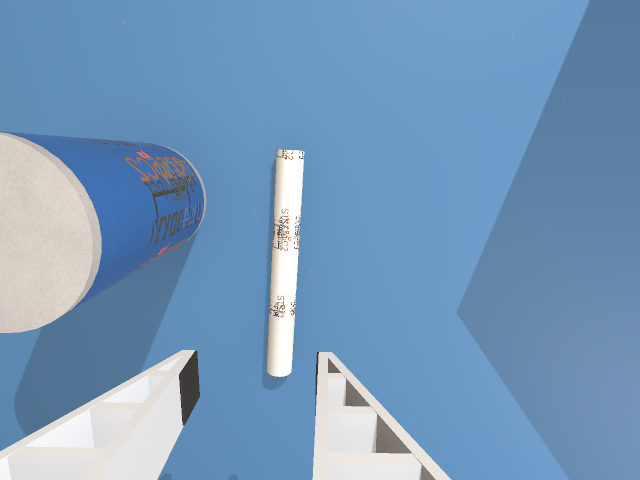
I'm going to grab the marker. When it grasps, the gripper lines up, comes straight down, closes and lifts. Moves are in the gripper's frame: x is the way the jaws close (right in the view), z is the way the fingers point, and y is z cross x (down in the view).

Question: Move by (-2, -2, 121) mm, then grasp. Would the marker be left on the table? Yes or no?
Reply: No

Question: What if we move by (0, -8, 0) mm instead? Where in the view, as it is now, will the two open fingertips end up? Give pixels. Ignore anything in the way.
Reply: (197, 349) and (316, 351)

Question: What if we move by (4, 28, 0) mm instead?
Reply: (214, 449) and (327, 452)
